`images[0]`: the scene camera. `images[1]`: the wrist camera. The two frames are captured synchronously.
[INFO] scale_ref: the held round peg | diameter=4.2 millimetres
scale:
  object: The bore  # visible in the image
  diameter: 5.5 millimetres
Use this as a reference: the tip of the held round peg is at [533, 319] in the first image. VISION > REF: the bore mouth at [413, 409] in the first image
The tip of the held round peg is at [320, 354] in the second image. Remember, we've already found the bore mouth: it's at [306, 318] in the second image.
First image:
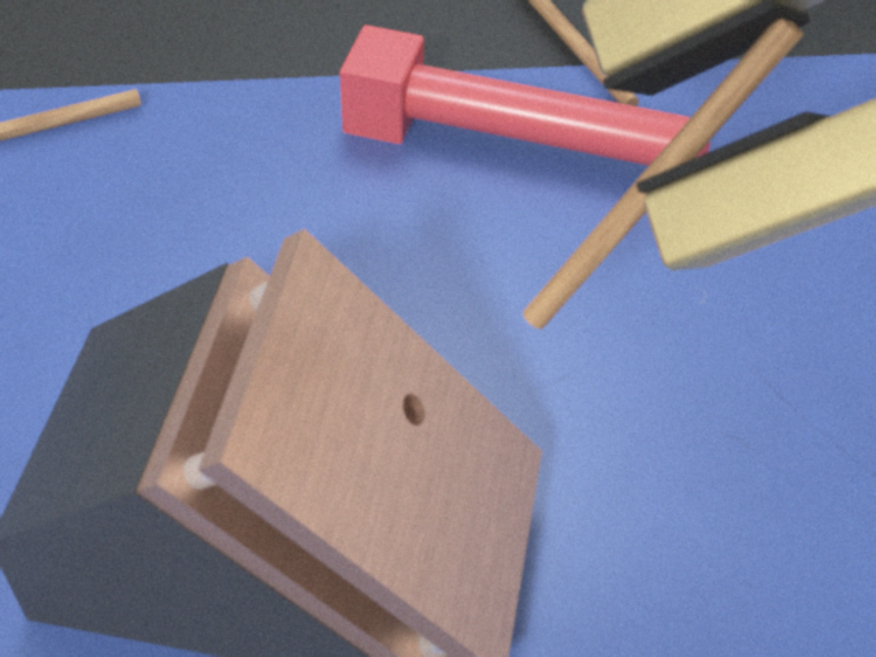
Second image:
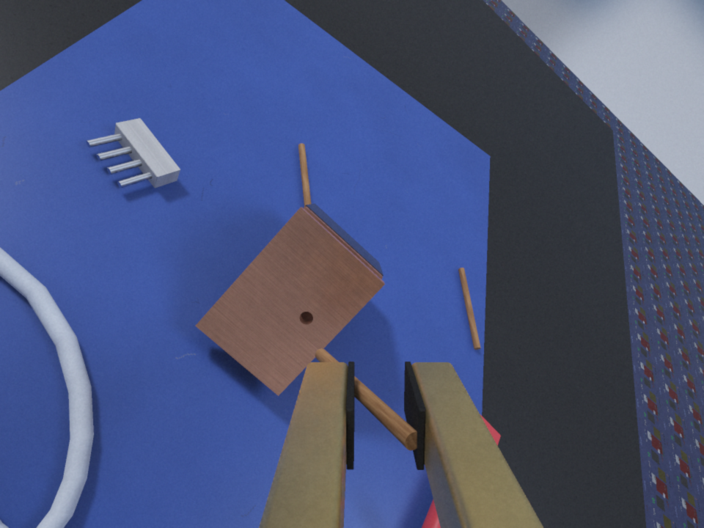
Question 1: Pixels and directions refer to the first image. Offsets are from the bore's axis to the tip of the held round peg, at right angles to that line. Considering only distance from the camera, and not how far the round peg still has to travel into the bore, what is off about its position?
It is too far from the camera

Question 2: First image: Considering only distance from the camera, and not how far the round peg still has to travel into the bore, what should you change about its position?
Move it closer to the camera

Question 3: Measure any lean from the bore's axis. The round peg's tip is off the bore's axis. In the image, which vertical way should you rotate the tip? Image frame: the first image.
Up

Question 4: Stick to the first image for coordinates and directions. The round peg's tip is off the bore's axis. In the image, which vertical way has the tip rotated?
Down

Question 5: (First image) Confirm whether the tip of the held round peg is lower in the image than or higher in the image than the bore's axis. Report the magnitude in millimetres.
Higher, 7 mm
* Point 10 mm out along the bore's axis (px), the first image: [461, 393]
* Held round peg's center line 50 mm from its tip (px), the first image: [748, 74]
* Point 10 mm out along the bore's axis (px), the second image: [303, 325]
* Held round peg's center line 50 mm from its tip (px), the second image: [393, 422]
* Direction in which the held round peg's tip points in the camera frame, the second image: [-0.42, -0.13, 0.90]
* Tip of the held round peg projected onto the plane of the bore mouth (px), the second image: [325, 332]
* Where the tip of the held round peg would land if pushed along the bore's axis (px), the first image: [422, 360]
